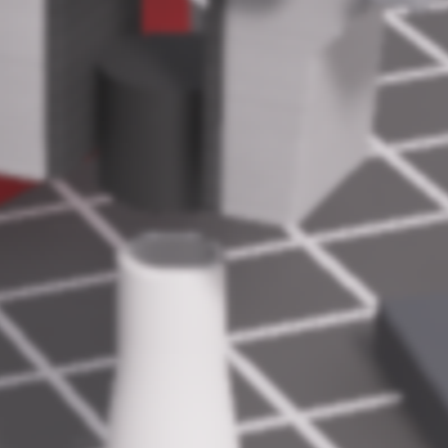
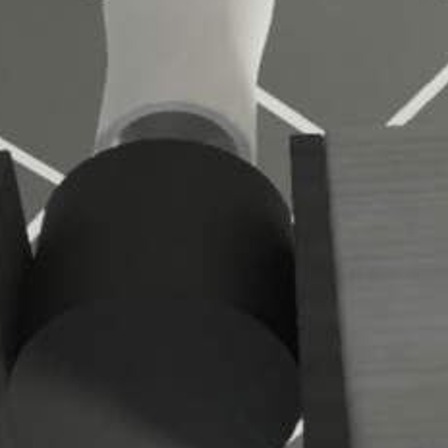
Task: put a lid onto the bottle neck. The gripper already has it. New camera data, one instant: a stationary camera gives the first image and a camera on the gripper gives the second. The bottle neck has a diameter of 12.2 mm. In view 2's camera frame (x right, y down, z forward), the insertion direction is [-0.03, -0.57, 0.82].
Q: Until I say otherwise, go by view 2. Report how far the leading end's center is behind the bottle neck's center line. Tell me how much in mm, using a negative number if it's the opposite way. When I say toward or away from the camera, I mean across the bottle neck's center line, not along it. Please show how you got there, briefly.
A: View 2: leading end at [168, 238], bottle neck at [174, 165]
View 1: leading end at [173, 182], bottle neck at [172, 253]
Let g be the gap along the axis, d the offset away from view 2's camera, and s the offset to the right in view 2
s ≈ 0.0 mm
In view 2 it looks 5.1 mm out along the axis: 0.6 g + 0.8 d = 5.1
In view 1 it looks 8.1 mm out along the axis: 0.91 g - 0.35 d - 0.23 s = 8.1
Solving: g = 8.8 mm, d = -0.2 mm
Final answer: -0.2
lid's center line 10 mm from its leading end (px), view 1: [174, 102]
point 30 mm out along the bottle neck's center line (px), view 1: [173, 10]
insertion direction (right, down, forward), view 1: [0.01, 0.89, 0.46]
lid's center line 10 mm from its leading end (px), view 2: [161, 340]
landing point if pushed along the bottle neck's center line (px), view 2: [174, 163]
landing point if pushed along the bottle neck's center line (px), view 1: [172, 252]
